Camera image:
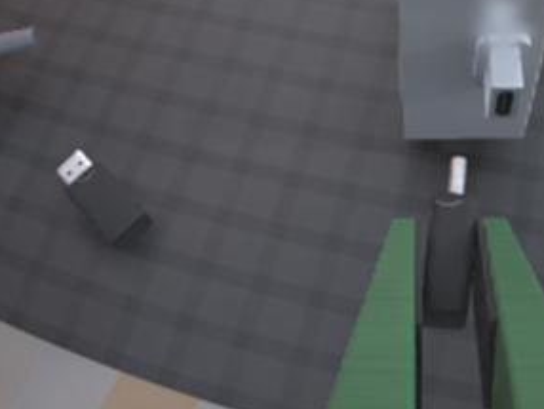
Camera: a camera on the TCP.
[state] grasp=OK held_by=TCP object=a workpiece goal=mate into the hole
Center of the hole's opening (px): x=504, y=104
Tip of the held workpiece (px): x=457, y=168
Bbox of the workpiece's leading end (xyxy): [449, 156, 466, 179]
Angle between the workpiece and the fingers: 34 degrees
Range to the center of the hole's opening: 12.9 cm
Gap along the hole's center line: 13 mm
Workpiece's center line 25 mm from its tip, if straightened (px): x=461, y=317
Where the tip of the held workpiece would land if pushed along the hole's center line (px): x=455, y=98
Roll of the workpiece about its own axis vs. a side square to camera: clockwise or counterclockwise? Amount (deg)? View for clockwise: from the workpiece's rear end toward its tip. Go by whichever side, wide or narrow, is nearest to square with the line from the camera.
0 degrees
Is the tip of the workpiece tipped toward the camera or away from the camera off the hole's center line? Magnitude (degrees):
Away, 3 degrees
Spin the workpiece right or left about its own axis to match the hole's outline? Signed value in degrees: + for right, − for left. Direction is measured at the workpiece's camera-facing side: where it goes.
0
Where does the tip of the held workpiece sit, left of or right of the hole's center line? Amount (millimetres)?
Left, 8 mm
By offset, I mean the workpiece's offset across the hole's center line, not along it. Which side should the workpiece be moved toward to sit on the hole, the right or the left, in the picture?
right
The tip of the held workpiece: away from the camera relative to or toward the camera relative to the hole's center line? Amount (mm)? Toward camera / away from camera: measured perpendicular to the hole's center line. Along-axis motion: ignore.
Toward, 3 mm
